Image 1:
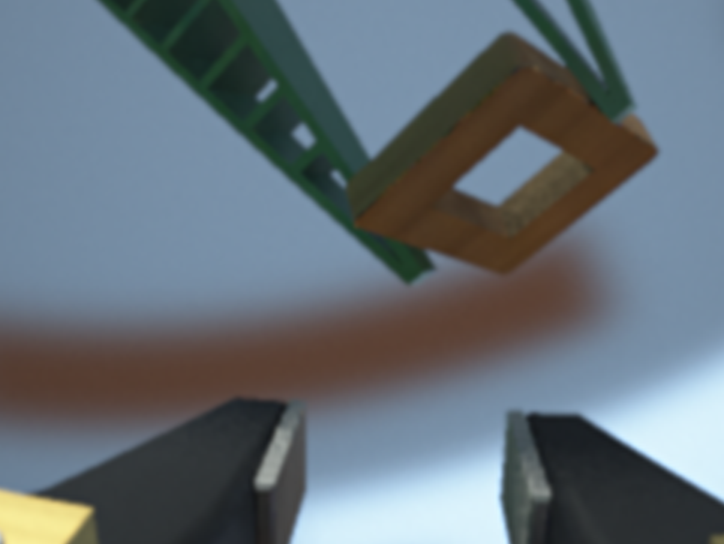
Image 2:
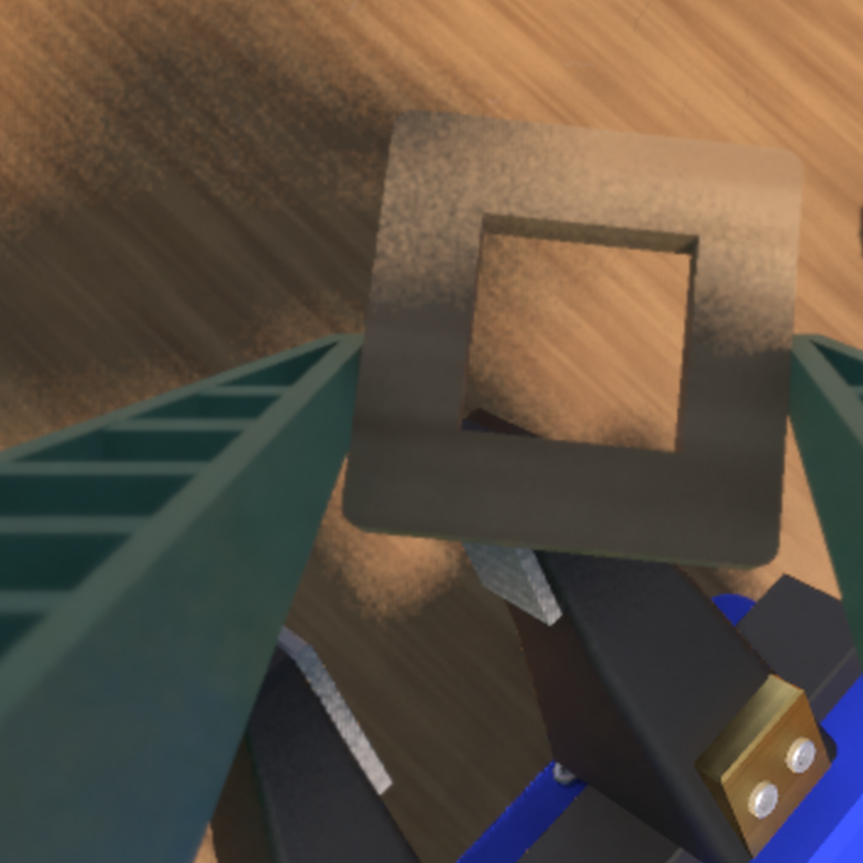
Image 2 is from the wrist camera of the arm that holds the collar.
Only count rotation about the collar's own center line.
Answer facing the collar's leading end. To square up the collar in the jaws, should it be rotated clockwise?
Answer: Yes
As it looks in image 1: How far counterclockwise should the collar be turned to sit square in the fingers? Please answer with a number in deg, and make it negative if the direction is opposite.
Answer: -5
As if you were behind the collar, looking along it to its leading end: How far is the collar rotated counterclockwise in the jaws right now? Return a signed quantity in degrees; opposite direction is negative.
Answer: -5
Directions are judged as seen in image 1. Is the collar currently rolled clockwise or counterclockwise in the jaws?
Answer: Counterclockwise
